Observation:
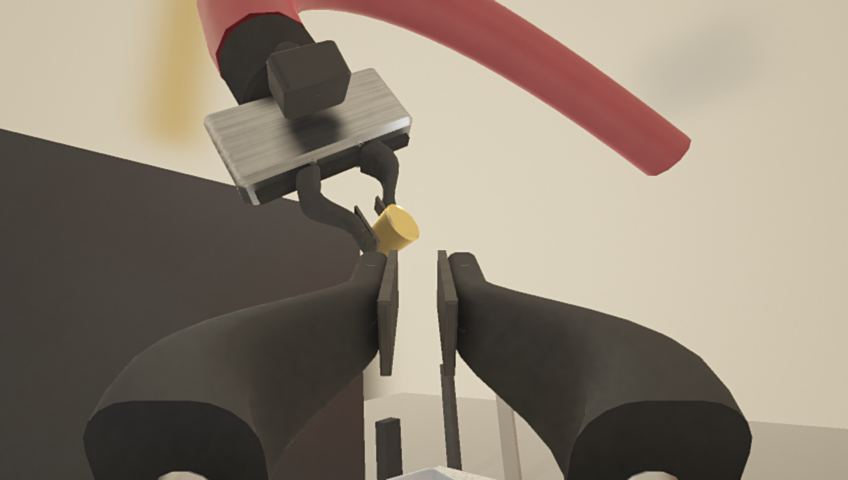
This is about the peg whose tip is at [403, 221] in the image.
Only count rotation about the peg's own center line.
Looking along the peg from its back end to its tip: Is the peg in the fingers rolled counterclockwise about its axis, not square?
No
